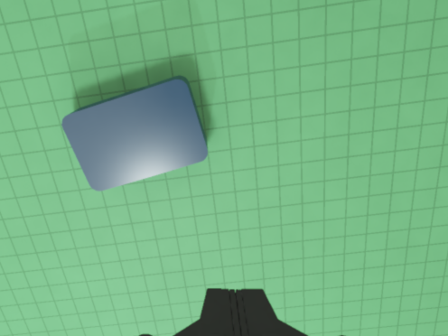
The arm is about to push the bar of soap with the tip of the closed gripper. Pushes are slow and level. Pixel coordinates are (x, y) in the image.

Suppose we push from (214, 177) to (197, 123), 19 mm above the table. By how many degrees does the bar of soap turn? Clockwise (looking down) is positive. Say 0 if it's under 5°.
-27
